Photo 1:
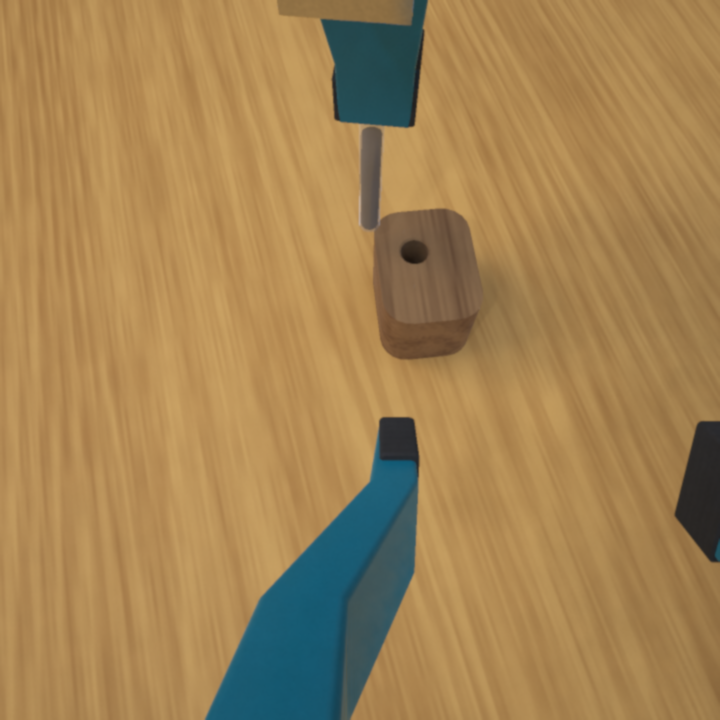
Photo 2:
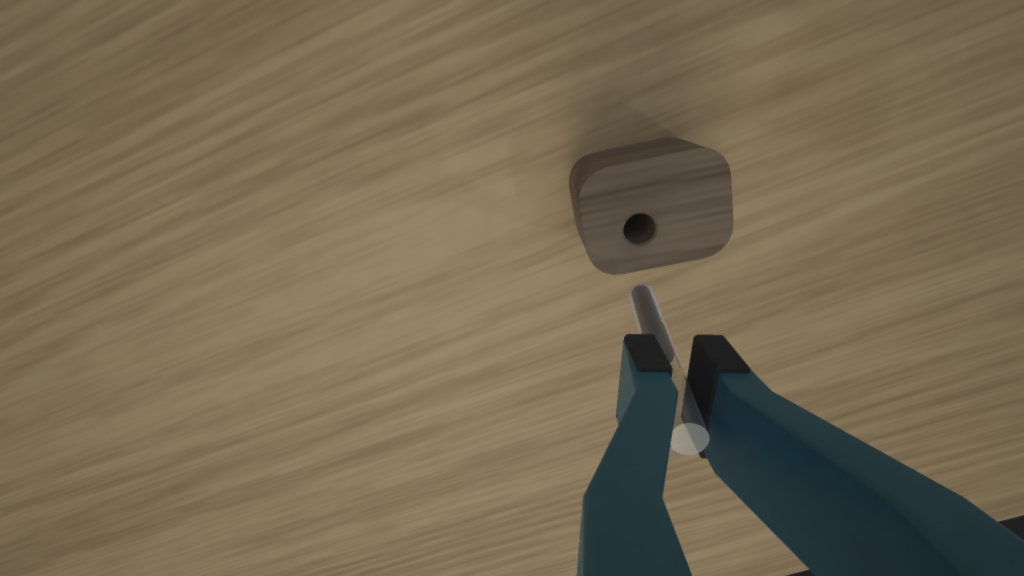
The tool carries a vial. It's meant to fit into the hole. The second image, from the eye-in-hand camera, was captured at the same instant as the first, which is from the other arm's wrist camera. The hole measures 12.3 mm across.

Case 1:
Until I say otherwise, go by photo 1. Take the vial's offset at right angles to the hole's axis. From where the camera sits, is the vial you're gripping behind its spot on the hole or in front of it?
Behind
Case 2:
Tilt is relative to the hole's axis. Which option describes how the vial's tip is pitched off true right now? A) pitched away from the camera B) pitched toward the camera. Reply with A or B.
B
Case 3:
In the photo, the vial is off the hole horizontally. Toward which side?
The left side
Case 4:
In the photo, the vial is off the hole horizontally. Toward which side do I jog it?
The right side
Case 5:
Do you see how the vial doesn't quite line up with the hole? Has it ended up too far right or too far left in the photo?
It's ended up too far left.
